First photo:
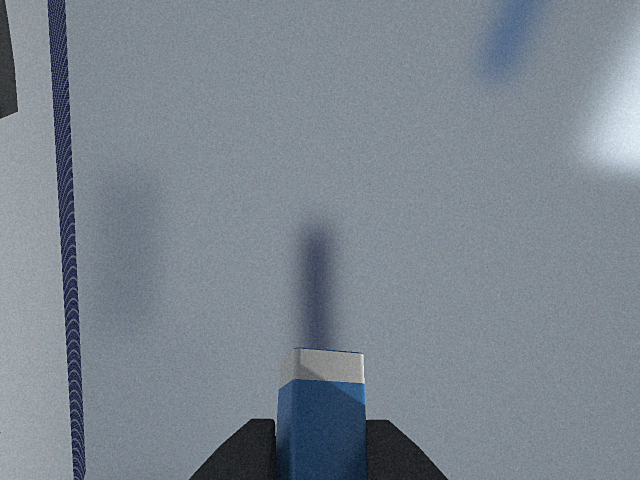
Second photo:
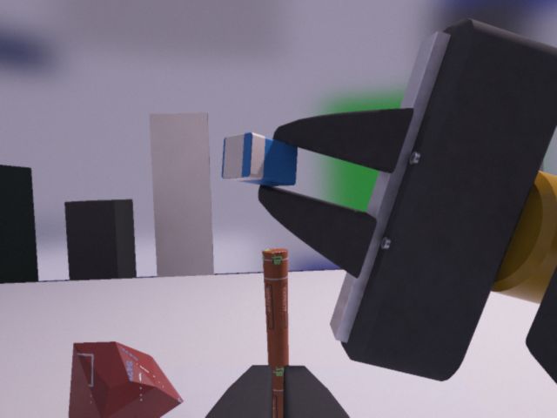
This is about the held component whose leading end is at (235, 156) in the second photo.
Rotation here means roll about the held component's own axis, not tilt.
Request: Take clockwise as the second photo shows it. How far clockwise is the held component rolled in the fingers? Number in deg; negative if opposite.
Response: -17

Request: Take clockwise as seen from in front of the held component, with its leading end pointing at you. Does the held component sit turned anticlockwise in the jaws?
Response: yes

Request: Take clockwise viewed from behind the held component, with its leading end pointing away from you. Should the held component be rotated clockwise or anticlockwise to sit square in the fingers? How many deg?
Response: anticlockwise, 17 degrees

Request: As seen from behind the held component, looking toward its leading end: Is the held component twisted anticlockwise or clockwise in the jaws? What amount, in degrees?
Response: clockwise, 17 degrees
